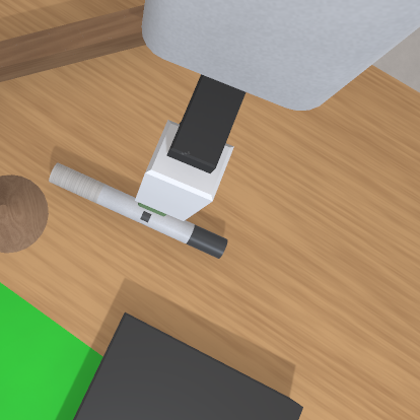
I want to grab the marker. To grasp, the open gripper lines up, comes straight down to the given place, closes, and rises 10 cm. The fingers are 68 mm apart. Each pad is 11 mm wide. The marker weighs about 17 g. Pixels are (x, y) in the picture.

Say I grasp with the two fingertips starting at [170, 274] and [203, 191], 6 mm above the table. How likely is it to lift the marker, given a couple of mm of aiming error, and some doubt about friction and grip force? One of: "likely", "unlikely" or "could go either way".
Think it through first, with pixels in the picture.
Way in: clear.
The fingers overlap it by 11 mm from their tips.
Width at the pads: 15 mm
Once gripped, the pads press on it head-on.
Weight: about 17 g
Center of mass: [136, 209], 42 mm horizontally from the middle of where it's gripped
The pads can hold that.
Answer: likely
